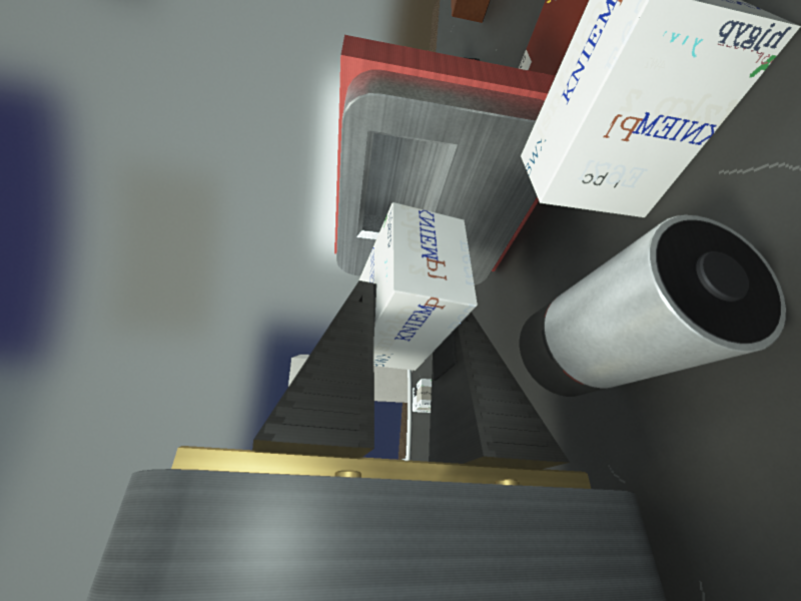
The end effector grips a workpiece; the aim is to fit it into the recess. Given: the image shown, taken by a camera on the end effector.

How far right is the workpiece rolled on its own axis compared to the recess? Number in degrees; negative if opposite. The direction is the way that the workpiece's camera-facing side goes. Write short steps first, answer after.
Across its leading end, its midline runs from x=371, y=249 to x=434, y=262
Matched to the recess, that would run from x=370, y=253 to x=436, y=259
So it's rolled about 10° right
So: 10
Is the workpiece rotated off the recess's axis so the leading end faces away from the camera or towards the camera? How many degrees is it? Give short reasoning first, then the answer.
If it were straight, the workpiece would be seen about 51° from end-on
It's seen about 51° from end-on
Its back end leans 51 - 51 = 0°
So: 0°
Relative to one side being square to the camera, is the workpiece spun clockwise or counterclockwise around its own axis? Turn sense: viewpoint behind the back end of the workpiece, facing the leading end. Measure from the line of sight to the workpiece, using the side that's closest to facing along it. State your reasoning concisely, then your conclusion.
Across its leading end, its midline runs from x=371, y=249 to x=434, y=262
Square to the camera, that would run from x=370, y=257 to x=437, y=255
So it's rolled about 21° clockwise
So: clockwise
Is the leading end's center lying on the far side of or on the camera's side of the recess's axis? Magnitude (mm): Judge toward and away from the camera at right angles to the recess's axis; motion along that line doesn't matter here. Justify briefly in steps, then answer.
Leading end at x=404, y=256, recess at x=400, y=196
Gap along the axis ≈ 28.3 mm
Pushed straight in, it lands at x=404, y=196
Its miss has a component of 0.1 px towards the camera
Scale that way ≈ 2.05 px/mm
Offset = 0.1 / 2.05 = 0.0 mm
So: 0.0 mm
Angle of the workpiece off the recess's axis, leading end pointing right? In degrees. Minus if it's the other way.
-2
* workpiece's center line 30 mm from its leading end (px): x=406, y=337
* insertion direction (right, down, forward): [0.00, -0.84, 0.55]
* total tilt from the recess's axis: 2°
